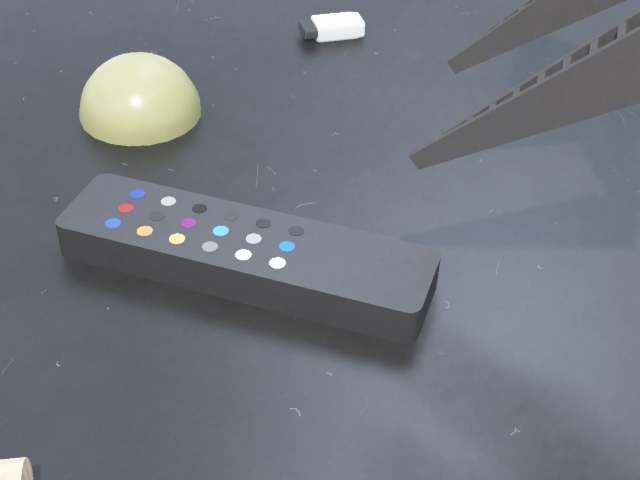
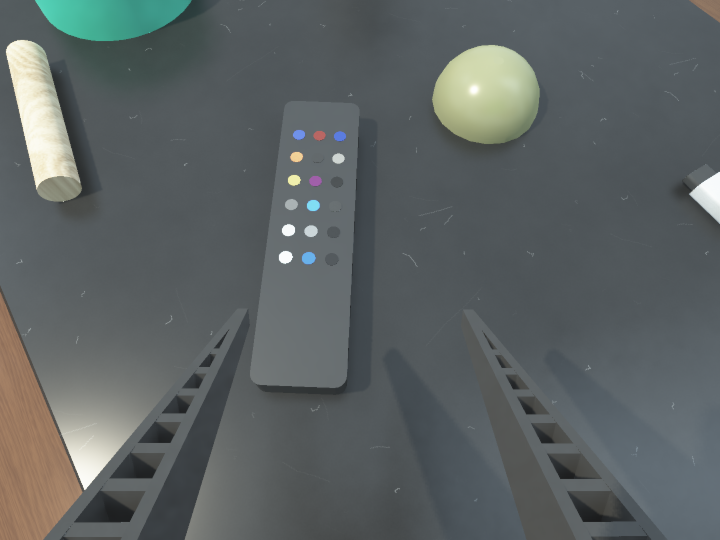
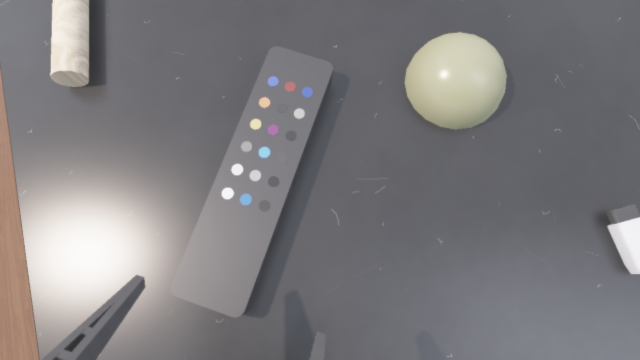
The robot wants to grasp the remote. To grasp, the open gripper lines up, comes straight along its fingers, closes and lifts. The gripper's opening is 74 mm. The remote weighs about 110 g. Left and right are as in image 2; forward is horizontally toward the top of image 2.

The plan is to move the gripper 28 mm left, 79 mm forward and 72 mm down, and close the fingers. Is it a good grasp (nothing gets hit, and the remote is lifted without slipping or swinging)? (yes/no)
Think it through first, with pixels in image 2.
Open fingertips: (236, 222) and (371, 223)
Their height above the table: 14 mm
Way in: clear.
The fingers overlap it by 11 mm from their tips.
Width at the pads: 45 mm
Once gripped, the pads press on it head-on.
Weight: about 110 g
Center of mass: (312, 233)
The pads can hold that.
Answer: yes
